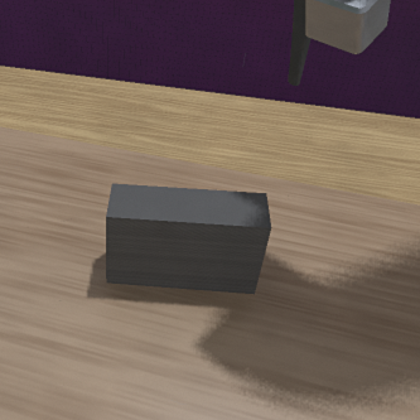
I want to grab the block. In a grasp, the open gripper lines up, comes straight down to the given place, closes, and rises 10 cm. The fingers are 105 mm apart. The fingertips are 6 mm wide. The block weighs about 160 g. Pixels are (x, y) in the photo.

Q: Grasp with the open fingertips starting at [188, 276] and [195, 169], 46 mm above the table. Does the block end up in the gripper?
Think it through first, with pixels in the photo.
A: Way in: clear.
The fingers overlap it by 7 mm from their tips.
Width at the pads: 33 mm
Once gripped, the pads press on it head-on.
Weight: about 160 g
Center of mass: [184, 239], 3 mm horizontally from the middle of where it's gripped
The pads can hold that.
Answer: Yes.
